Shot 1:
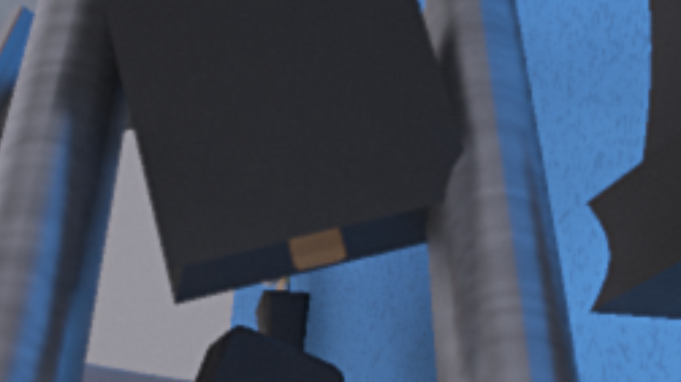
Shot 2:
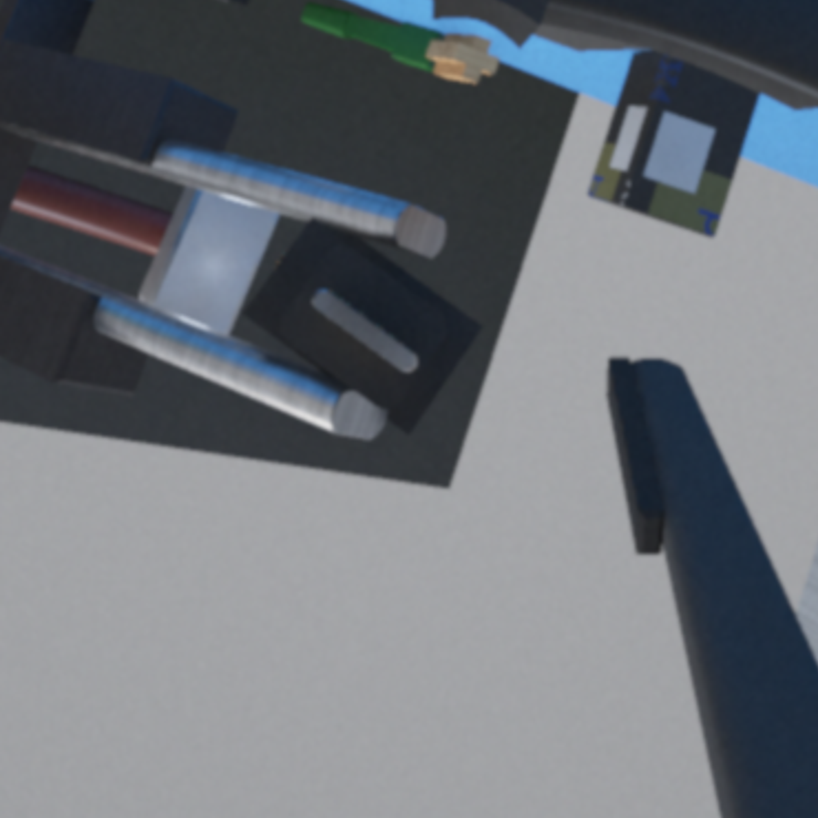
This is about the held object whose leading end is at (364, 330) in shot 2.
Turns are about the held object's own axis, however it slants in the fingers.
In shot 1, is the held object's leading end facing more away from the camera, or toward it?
away

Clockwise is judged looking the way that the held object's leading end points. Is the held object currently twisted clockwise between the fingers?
no

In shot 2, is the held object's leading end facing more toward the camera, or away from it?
toward

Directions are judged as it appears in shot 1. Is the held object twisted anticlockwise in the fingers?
yes
